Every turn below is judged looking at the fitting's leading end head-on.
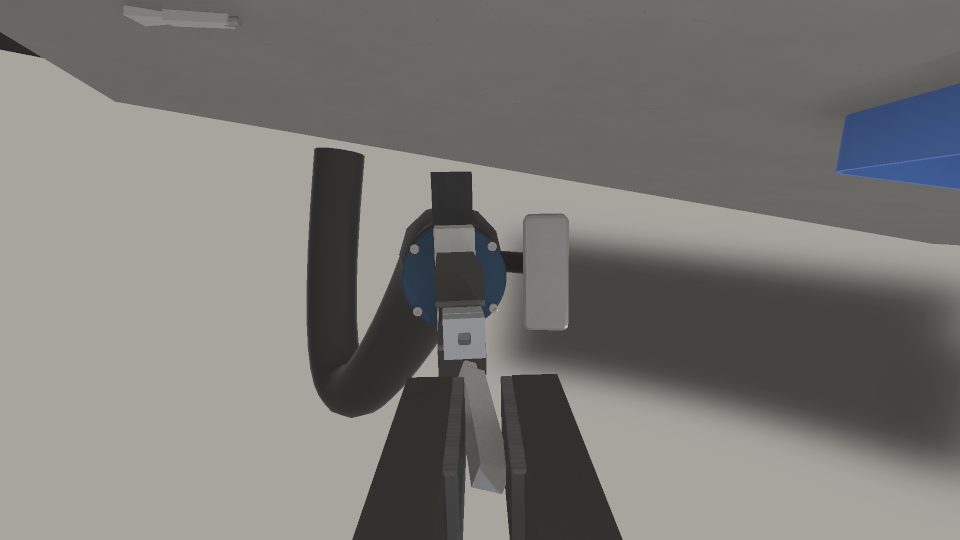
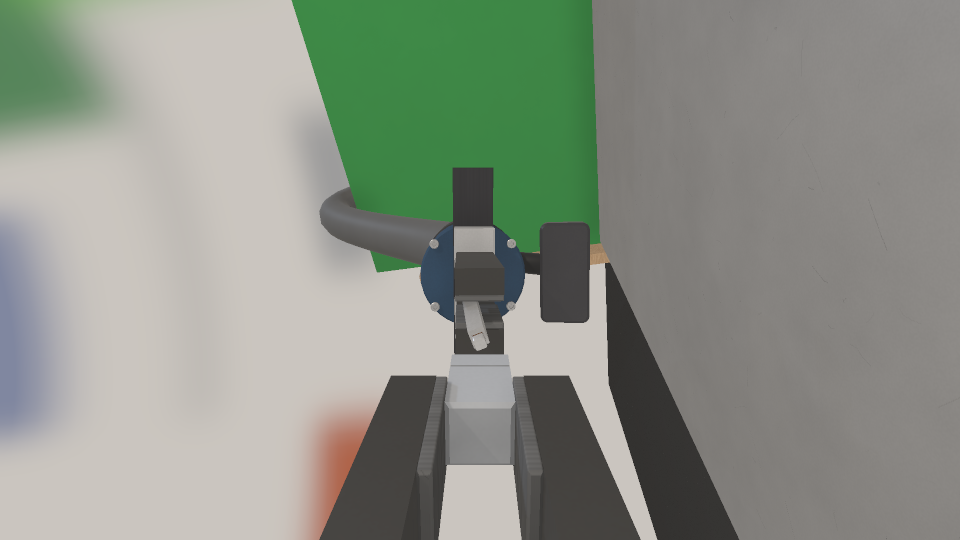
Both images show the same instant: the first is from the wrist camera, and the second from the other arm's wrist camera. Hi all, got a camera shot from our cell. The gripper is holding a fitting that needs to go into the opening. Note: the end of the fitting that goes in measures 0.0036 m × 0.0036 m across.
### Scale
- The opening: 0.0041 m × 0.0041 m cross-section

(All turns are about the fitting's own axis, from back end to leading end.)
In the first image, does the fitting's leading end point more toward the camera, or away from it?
Away

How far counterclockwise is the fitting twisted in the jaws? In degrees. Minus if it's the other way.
21
